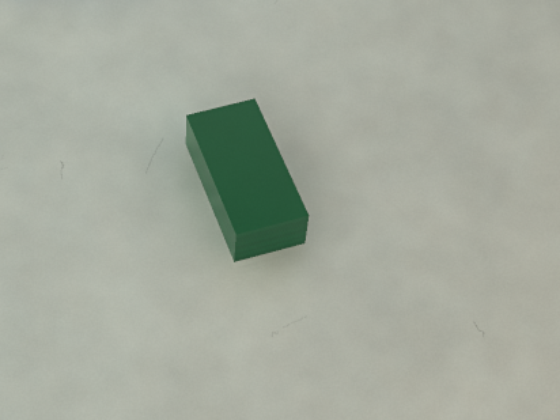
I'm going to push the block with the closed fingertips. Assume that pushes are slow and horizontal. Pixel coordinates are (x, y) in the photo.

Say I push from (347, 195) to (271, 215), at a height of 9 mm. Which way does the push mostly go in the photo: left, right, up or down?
left

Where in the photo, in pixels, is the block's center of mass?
(244, 178)

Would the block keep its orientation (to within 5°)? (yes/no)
no
